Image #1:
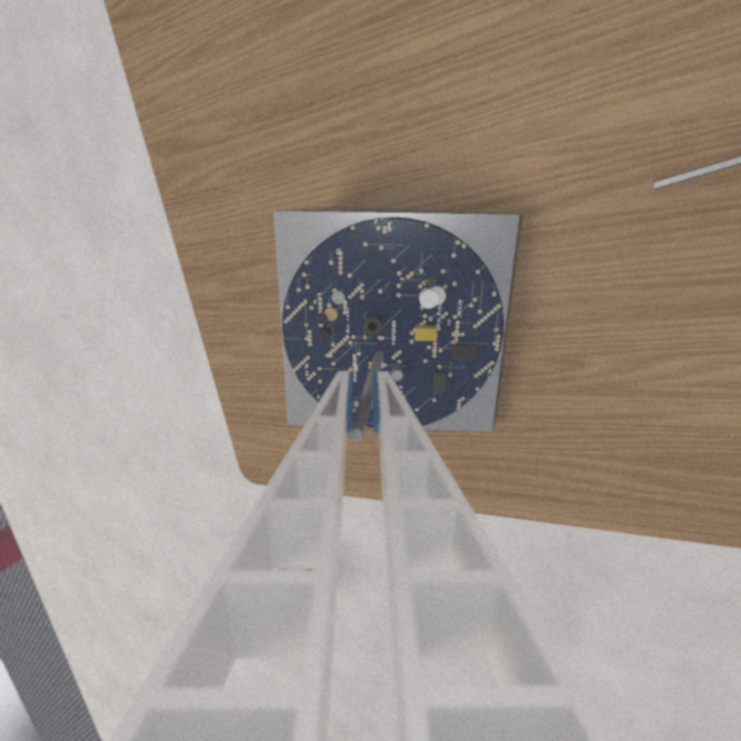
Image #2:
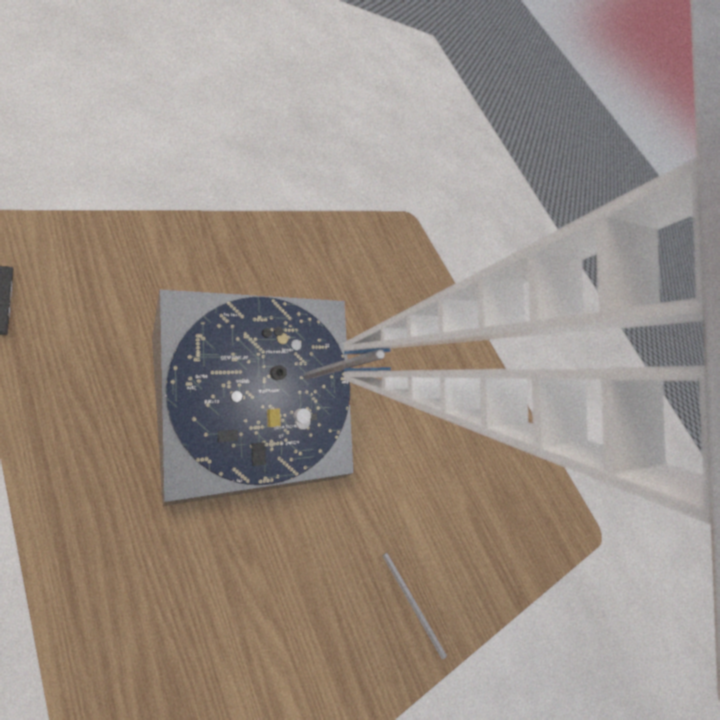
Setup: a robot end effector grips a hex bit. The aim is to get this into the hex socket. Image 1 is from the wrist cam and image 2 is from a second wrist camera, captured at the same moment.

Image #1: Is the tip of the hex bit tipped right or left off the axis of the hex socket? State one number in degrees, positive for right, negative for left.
3.6
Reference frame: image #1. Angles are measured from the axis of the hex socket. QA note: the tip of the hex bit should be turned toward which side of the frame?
Left
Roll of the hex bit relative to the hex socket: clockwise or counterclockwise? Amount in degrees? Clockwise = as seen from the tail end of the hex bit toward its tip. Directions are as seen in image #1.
Can't tell exactly from this view: somewhere between 7.0° clockwise and 23.0° counterclockwise. I'd look again from closer, or from another side.
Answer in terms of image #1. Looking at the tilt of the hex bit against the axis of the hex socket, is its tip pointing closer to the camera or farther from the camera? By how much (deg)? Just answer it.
Farther, 1.5°
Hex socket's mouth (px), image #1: [372, 326]
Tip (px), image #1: [379, 355]
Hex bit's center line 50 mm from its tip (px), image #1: [360, 420]
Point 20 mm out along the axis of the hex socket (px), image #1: [370, 342]
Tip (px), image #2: [306, 376]
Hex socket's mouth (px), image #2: [279, 372]
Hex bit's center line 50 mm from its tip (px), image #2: [368, 357]
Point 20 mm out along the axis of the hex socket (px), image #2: [294, 369]
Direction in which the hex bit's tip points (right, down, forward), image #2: [-0.52, 0.15, 0.84]
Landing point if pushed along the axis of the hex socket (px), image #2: [280, 380]
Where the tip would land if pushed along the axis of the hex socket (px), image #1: [381, 326]
